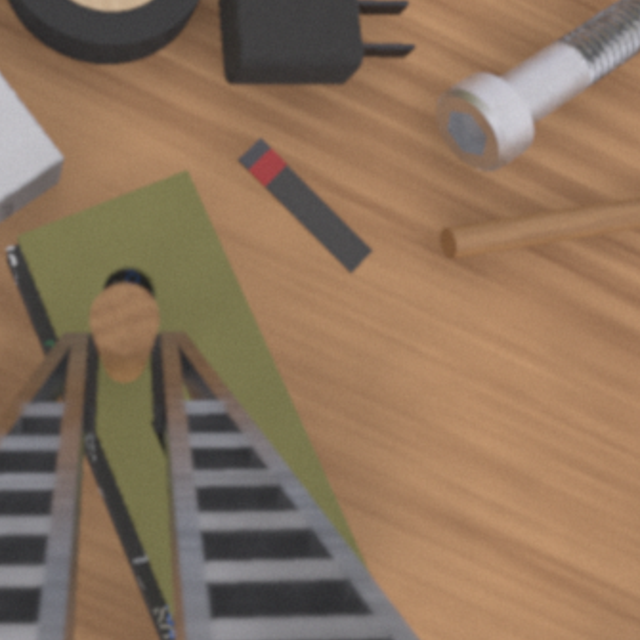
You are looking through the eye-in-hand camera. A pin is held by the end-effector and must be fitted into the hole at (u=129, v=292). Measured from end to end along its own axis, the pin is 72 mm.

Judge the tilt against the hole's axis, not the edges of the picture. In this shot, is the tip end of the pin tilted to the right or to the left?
It's tilted to the right.
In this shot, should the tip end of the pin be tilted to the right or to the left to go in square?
It should be tilted to the left.
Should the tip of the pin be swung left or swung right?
It should be swung left.
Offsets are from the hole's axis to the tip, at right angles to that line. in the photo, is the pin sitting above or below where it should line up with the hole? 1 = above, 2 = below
2
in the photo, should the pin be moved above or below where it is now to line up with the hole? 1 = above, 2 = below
1
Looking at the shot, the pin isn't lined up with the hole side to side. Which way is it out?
Left
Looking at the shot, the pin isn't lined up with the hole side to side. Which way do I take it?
Right
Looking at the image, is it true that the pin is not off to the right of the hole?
Yes
